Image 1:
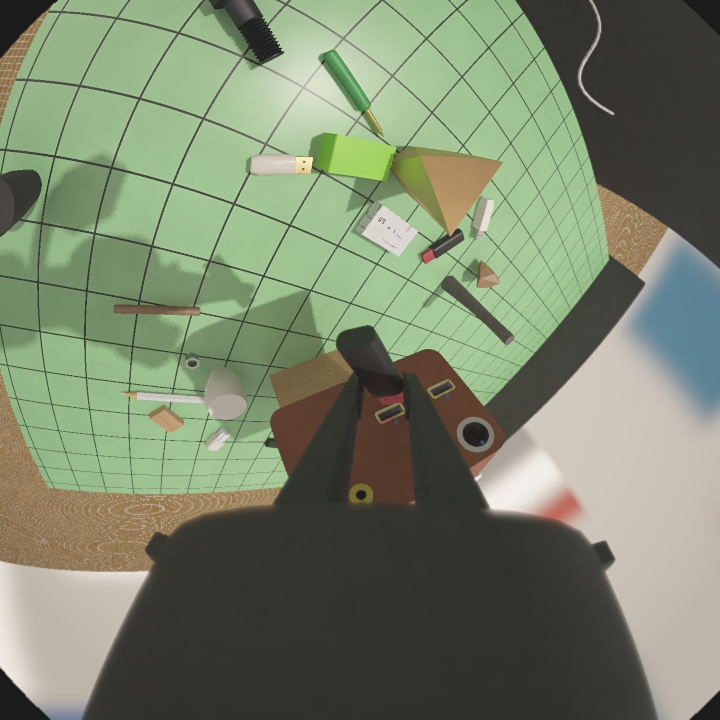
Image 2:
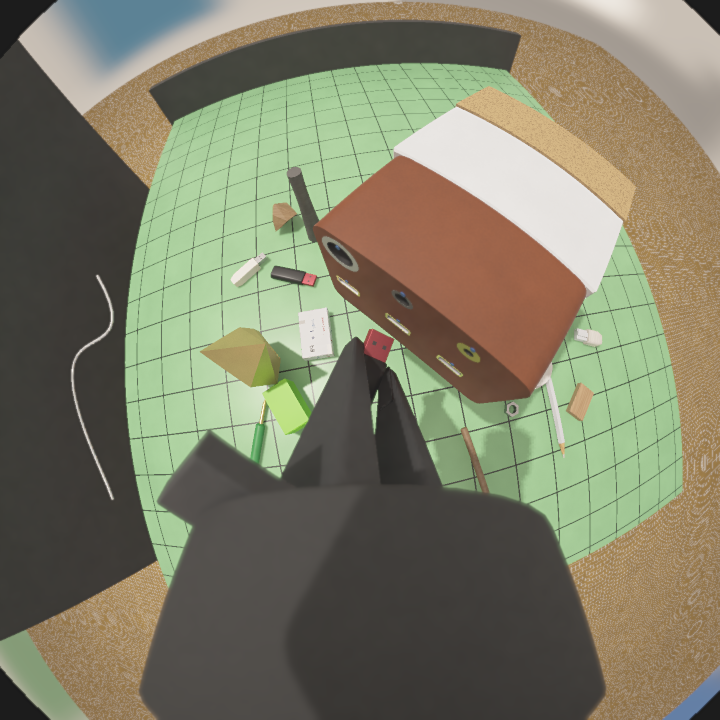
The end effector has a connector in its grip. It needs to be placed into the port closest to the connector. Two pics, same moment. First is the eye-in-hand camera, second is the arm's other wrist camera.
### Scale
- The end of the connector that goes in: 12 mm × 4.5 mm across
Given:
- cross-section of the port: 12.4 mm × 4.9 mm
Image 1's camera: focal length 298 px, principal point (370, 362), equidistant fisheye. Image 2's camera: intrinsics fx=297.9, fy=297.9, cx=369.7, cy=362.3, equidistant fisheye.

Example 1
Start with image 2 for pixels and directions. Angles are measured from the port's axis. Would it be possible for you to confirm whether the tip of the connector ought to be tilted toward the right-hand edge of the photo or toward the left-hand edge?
It ought to be tilted toward the right-hand edge.
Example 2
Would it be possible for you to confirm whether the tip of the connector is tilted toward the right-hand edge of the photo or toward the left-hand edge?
It is tilted toward the left-hand edge.
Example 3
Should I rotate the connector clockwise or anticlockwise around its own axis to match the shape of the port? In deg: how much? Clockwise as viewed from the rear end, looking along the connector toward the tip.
29° anticlockwise
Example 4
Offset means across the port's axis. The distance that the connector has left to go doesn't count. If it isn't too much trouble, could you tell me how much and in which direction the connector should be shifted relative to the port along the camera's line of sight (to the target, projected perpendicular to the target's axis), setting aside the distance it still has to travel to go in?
1.9 mm toward the camera
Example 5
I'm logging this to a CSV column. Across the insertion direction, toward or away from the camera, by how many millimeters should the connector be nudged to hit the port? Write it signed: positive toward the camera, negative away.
1.9
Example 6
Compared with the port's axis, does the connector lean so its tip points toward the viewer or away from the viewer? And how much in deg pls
0°
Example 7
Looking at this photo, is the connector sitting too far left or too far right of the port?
It's sitting too far left.
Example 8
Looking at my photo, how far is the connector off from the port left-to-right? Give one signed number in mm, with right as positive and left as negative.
-2.6 mm
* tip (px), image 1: (394, 399)
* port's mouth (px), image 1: (390, 412)
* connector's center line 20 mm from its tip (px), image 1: (381, 379)
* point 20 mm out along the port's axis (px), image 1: (391, 389)
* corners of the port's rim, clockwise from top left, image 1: (376, 414), (399, 403), (404, 411), (381, 421)
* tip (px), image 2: (381, 333)
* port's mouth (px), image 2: (397, 324)
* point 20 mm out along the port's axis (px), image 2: (369, 357)
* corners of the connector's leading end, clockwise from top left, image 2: (368, 328), (372, 328), (394, 339), (390, 339)
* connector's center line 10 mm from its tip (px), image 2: (374, 354)
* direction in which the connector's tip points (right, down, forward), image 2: [0.36, -0.93, 0.09]
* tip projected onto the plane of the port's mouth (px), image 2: (392, 321)
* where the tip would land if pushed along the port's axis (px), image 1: (394, 408)
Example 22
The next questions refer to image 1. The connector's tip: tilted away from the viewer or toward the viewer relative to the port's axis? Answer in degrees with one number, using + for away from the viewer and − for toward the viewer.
7
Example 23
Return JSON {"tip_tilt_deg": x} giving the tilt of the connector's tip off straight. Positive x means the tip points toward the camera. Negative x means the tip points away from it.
{"tip_tilt_deg": -7}
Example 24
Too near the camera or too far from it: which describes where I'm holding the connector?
Too far from it.
